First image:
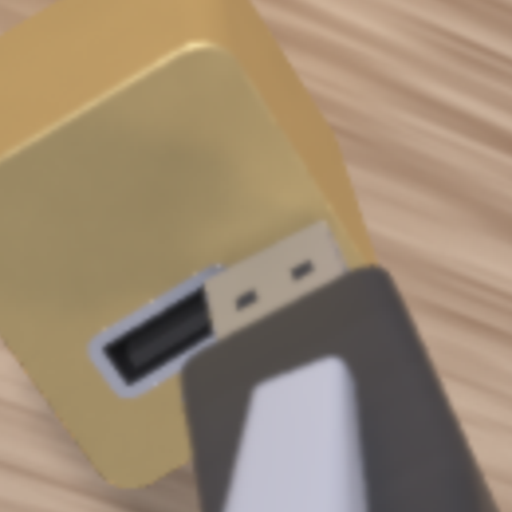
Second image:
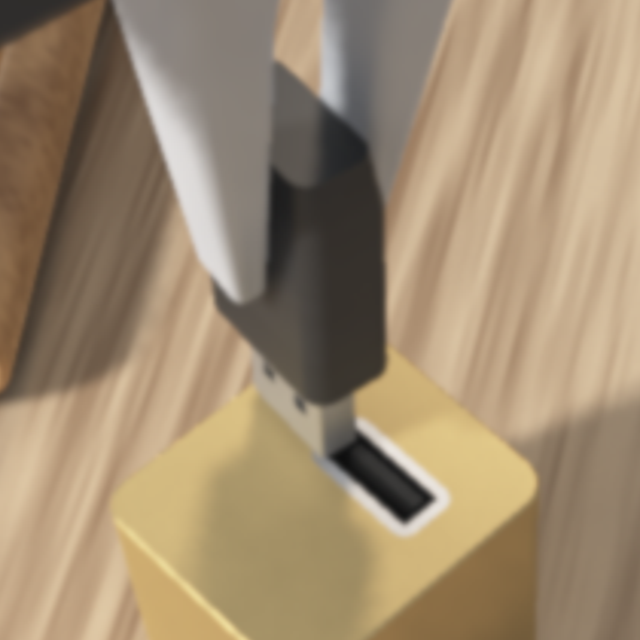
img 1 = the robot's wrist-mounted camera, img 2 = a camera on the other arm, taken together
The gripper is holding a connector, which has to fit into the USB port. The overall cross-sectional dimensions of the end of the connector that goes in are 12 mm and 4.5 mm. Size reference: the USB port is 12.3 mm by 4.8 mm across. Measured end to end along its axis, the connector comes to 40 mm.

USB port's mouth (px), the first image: [173, 331]
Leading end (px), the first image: [273, 267]
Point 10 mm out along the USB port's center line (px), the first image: [176, 400]
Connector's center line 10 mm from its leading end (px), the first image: [294, 336]
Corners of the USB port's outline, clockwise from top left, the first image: [99, 347], [218, 275], [245, 315], [128, 387]
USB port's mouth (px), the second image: [380, 476]
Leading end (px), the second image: [305, 413]
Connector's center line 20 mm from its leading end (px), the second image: [296, 279]
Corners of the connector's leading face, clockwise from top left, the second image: [253, 388], [288, 367], [357, 439], [322, 460]
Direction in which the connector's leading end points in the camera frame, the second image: [-0.04, 0.57, 0.82]
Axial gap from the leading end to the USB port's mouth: 0.6 mm
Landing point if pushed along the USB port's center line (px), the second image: [305, 416]
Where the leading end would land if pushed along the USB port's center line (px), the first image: [272, 264]
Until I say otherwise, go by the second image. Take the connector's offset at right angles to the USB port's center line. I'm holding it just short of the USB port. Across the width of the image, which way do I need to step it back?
To the right.
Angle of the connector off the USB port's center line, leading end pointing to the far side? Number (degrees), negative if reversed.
-5
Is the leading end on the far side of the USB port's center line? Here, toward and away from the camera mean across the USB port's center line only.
Yes
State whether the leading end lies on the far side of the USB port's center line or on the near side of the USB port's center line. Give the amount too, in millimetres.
8.2 mm to the far side
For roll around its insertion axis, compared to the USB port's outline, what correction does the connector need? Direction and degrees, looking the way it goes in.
Counterclockwise 6°
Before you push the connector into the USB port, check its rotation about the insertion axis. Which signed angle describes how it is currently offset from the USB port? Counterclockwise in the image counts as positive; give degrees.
-6°
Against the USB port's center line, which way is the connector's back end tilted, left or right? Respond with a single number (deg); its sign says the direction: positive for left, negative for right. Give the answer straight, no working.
-3
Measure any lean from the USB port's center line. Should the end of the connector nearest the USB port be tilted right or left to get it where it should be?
right
